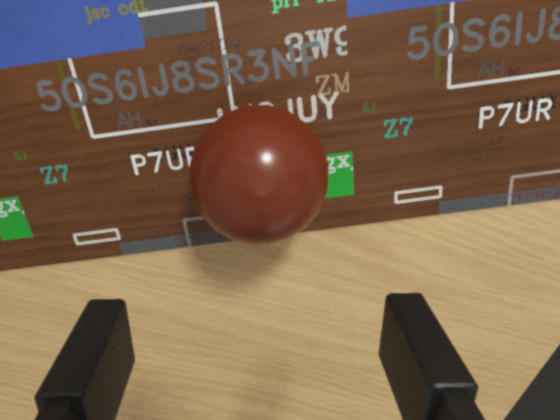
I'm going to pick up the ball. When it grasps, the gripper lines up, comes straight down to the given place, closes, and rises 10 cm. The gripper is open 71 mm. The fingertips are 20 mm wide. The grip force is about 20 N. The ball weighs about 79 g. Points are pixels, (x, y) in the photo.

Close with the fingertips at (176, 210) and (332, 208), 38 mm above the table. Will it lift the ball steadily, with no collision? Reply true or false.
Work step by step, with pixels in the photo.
Way in: clear.
The fingers overlap it by 25 mm from their tips.
Width at the pads: 59 mm
Once gripped, the pads press on it about 10° from head-on.
Weight: about 79 g
Center of mass: (259, 175), 14 mm horizontally from the middle of where it's gripped
The pads can hold that.
Answer: true
